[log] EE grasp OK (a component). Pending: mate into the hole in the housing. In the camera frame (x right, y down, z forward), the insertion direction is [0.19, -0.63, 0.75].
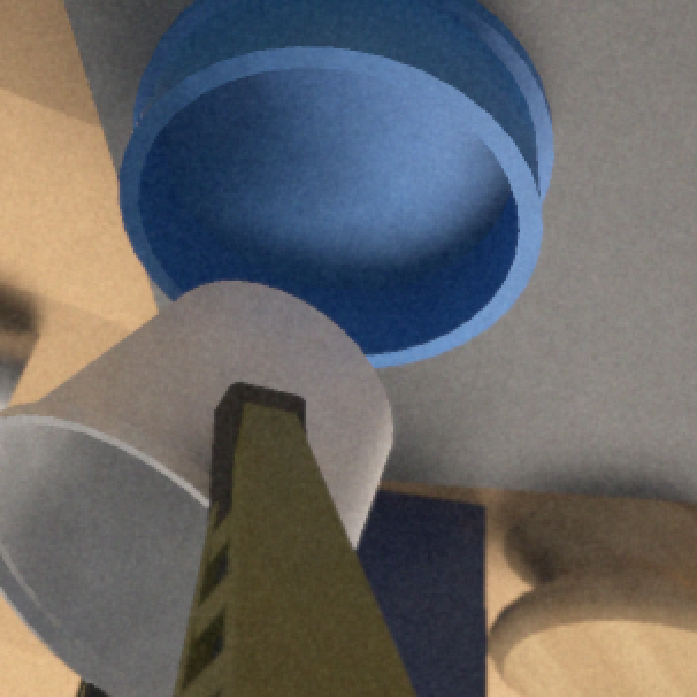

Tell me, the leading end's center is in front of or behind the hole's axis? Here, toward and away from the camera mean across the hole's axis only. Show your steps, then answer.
Leading end at [269, 392], hole at [321, 229]
Gap along the axis ≈ 11.7 mm
Pushed straight in, it lands at [284, 323]
Its miss has a component of 99.0 px away from the viewer
Scale that way ≈ 5.51 px/mm
Offset = 99.0 / 5.51 = 18.0 mm
Final answer: behind

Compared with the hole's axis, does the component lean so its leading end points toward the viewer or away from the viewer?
away

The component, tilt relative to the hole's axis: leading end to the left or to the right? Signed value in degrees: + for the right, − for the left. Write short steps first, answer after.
Leading end at [269, 392]
30 mm back along its center line: [133, 574]
If it were straight, that would be at [220, 628]
The difference has a component of 95.5 px to the left
At about 9.92 px/mm, that's 95.5 / 9.92 = 9.6 mm
Its tail end leans asin(9.6 / 30) = 19° that way, so its leading end points to the right
Final answer: +19

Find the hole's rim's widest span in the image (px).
383

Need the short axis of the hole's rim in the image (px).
282

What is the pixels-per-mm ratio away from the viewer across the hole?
6.1

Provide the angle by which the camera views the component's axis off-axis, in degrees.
49

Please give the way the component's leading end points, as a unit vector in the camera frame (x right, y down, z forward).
[0.48, -0.45, 0.75]

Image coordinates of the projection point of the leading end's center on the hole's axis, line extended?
[309, 298]
